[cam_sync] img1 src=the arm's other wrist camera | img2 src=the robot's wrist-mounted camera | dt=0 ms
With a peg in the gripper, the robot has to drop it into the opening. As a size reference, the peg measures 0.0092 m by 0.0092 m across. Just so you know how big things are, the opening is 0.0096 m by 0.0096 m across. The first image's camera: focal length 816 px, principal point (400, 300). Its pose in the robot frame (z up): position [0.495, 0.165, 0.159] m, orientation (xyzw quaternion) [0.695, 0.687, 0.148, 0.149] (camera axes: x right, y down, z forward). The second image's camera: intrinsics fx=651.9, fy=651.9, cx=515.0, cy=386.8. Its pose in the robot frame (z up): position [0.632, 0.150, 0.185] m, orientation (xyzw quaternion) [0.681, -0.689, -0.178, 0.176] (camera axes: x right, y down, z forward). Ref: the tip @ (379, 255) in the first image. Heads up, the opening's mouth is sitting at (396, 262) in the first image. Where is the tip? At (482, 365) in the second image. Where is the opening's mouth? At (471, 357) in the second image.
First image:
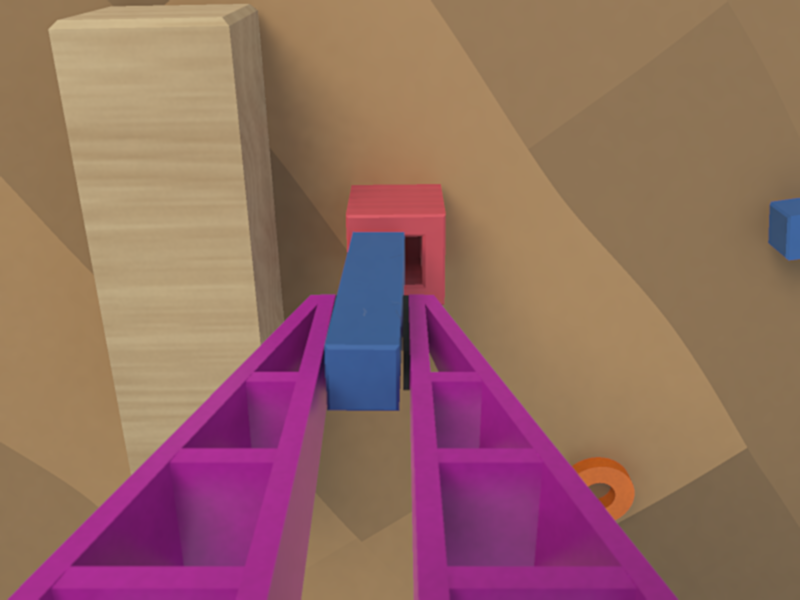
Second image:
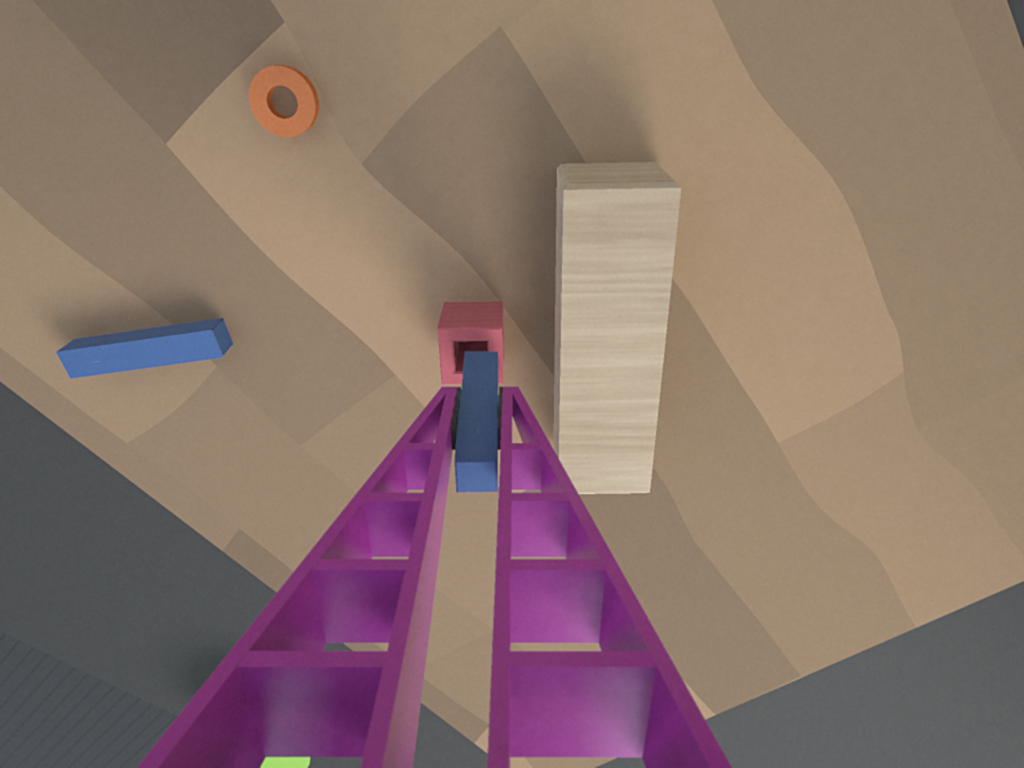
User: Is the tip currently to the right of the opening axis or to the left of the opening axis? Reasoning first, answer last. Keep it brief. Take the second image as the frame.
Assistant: Tip at (482, 365), opening at (471, 357)
Gap along the axis ≈ 1.4 mm
Pushed straight in, it lands at (482, 362)
Its miss has a component of 11.8 px to the right
Scale that way ≈ 3.54 px/mm
Offset = 11.8 / 3.54 = 3.3 mm
Answer: right
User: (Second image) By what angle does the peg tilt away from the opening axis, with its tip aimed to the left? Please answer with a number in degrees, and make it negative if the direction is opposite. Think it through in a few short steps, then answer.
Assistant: Tip at (482, 365)
30 mm back along its center line: (478, 426)
If it were straight, that would be at (476, 421)
The difference has a component of 3.1 px to the right
At about 4.13 px/mm, that's 3.1 / 4.13 = 0.8 mm
Its back end leans asin(0.8 / 30) = 2° that way, so its tip points to the left
Answer: 2
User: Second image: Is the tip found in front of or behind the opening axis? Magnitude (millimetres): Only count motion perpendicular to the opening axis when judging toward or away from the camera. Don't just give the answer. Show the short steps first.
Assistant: The second image: tip at (482, 365), opening at (471, 357)
The first image: tip at (379, 255), opening at (396, 262)
Let g be the gap along the axis, d the offset away from the second image's camera, and s the offset to the right in the second image
s ≈ 3.3 mm
In the second image it looks 1.8 mm out along the axis: 0.45 g + 0.89 d - 0.02 s = 1.8
In the first image it looks -1.1 mm out along the axis: 0.37 g - 0.92 d - 0.11 s = -1.1
Solving: g = 1.4 mm, d = 1.4 mm
Answer: behind, 1.4 mm
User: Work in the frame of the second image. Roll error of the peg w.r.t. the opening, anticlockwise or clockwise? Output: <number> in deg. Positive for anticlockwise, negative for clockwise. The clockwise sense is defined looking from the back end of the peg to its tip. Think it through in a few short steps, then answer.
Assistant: Across its tip, its midline runs from (467, 365) to (496, 365)
Matched to the opening, that would run from (467, 365) to (496, 364)
So it's rolled about 1° clockwise
Answer: -1
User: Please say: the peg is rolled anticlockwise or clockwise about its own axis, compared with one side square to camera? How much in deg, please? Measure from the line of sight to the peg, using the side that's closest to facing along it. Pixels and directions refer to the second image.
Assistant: anticlockwise, 4 deg
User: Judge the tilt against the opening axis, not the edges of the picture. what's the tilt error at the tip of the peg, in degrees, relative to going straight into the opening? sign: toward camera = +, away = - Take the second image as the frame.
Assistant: +3°
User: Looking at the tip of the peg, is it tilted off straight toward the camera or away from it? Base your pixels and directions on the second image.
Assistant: Toward
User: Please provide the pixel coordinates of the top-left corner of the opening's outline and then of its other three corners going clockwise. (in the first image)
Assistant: (369, 237), (422, 237), (422, 285), (370, 286)
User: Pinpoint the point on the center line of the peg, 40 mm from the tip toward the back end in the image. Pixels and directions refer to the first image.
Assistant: (366, 349)
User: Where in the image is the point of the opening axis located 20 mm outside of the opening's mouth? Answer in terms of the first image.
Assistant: (395, 307)
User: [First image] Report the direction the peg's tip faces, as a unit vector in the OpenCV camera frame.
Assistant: [0.02, -0.37, 0.93]
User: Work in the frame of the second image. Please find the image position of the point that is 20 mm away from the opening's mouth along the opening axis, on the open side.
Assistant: (466, 392)
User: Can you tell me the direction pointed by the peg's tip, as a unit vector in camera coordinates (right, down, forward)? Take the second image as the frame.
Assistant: [-0.02, -0.53, 0.85]
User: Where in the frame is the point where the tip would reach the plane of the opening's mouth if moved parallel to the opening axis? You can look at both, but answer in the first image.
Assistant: (379, 253)
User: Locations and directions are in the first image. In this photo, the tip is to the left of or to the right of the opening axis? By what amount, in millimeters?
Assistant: left, 3.2 mm
